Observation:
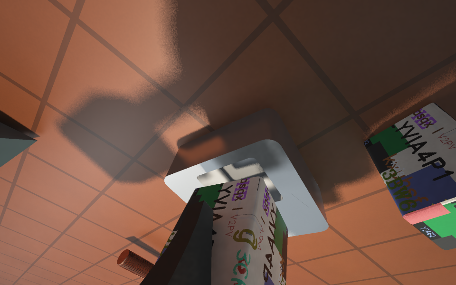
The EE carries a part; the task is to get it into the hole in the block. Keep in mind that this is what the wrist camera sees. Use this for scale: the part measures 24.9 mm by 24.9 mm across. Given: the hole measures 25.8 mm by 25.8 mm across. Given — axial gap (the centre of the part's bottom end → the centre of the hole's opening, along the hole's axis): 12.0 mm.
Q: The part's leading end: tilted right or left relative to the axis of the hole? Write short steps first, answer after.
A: Leading end at (240, 209)
20 mm back along its center line: (225, 268)
If it were straight, that would be at (234, 274)
The difference has a component of 9.3 px left
At about 3.79 px/mm, that's 9.3 / 3.79 = 2.5 mm
Its back end leans asin(2.5 / 20) = 7° that way, so its leading end points right
Final answer: Right

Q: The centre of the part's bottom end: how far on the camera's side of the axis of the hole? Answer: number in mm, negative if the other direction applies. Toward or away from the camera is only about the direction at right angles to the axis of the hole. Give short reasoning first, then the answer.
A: Leading end at (240, 209), hole at (240, 188)
Gap along the axis ≈ 12.0 mm
Pushed straight in, it lands at (243, 181)
Its miss has a component of 6.9 px towards the camera
Scale that way ≈ 1.67 px/mm
Offset = 6.9 / 1.67 = 4.1 mm
Final answer: 4.1

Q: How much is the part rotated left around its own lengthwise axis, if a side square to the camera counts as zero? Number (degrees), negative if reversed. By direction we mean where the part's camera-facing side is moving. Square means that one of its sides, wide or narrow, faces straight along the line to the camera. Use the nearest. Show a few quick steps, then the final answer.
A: Across its leading end, its midline runs from (210, 213) to (276, 204)
Square to the camera, that would run from (206, 198) to (277, 220)
So it's rolled about 34° left
Final answer: 34

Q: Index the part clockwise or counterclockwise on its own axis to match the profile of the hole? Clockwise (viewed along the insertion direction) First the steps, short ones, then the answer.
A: Across its leading end, its midline runs from (210, 213) to (276, 204)
Matched to the hole, that would run from (211, 215) to (275, 202)
So it's rolled about 5° clockwise
Final answer: Counterclockwise

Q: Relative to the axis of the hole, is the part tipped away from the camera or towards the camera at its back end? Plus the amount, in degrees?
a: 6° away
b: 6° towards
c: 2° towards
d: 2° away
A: b

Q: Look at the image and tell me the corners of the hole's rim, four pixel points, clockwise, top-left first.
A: (195, 176), (253, 156), (284, 199), (229, 212)

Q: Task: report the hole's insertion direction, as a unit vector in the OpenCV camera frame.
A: [0.14, -0.63, 0.76]

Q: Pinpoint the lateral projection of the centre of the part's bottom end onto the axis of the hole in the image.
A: (236, 215)
